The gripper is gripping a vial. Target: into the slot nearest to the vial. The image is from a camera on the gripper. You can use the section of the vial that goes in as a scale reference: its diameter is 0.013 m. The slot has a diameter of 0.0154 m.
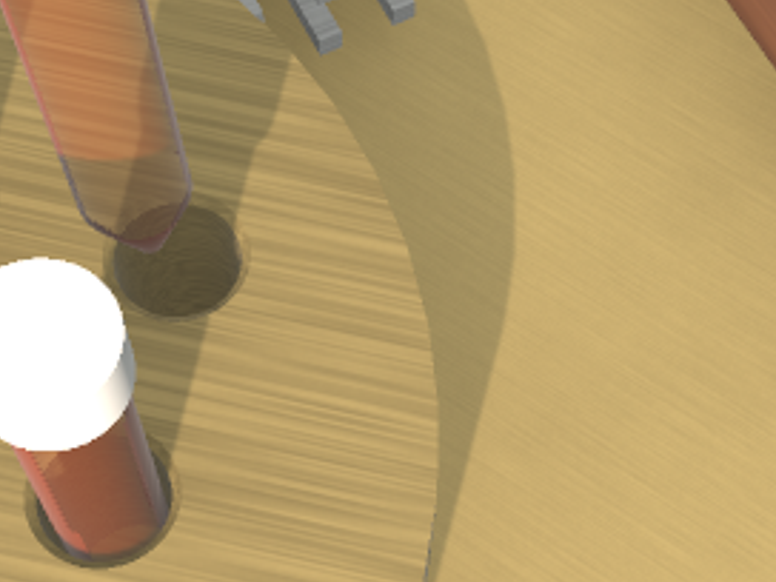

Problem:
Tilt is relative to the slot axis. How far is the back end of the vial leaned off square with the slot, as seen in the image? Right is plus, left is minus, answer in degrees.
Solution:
-2.0°
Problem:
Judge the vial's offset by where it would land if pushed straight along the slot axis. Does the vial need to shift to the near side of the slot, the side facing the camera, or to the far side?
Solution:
near
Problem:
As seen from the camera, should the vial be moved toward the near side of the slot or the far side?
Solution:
near
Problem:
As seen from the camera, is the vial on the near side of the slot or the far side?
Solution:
far
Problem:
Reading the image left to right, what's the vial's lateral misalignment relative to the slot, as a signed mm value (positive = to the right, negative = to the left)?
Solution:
-2.7 mm
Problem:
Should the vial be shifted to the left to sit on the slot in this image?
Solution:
No
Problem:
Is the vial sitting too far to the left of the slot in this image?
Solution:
Yes
